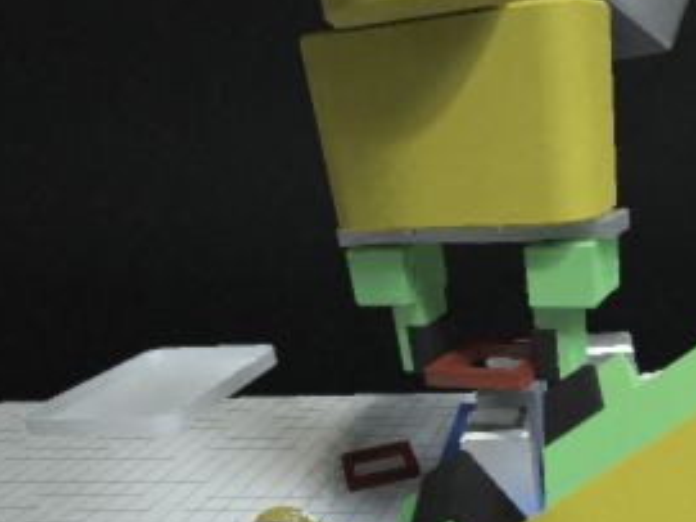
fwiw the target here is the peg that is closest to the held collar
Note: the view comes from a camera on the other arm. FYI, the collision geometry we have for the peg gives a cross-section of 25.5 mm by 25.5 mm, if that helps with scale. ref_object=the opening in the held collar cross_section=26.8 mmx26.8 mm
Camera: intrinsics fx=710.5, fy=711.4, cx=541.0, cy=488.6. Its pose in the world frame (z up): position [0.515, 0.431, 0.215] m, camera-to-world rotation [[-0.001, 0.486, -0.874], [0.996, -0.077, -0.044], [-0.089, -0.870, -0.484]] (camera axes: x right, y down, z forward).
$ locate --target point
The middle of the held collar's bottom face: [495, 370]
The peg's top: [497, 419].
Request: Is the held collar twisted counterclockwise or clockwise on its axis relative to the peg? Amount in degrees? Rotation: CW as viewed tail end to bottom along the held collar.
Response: clockwise, 19 deg
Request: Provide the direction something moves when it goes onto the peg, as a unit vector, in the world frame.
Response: [0.00, 0.00, -1.00]
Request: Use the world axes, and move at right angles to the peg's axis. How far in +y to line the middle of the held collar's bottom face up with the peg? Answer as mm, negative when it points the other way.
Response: -2
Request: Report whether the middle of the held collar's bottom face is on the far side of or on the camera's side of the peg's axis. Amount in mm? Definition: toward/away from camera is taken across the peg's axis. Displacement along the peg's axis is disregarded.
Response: Unclear from this view: probably between 9 mm to the camera's side and 2 mm to the far side. I'd look again from closer, or from another side.
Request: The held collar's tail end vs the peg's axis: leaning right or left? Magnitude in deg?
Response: 0 deg
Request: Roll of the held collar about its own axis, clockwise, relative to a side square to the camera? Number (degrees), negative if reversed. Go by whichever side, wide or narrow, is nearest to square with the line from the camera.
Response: 27
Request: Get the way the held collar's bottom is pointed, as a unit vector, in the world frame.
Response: [0.03, 0.00, -1.00]
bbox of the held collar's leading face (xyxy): [424, 353, 562, 391]
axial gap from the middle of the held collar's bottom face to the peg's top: 20 mm
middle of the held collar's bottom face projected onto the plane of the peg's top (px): [502, 422]
